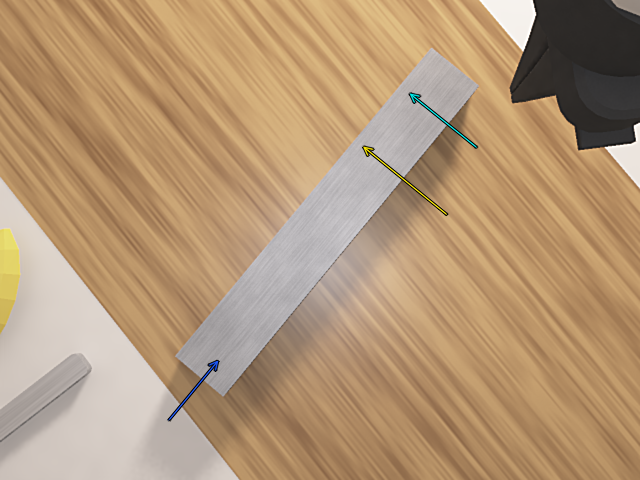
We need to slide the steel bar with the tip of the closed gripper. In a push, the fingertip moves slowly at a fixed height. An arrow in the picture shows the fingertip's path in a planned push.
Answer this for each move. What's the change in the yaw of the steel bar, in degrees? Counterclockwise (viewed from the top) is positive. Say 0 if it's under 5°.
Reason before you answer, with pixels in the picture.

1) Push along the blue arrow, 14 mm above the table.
Center of mass: (328, 221)
Path: (169, 419) to (217, 361)
Looking along the push, its line passes 2 mm right of the center of mass.
That leaves almost no lever to turn it.
Answer: 0
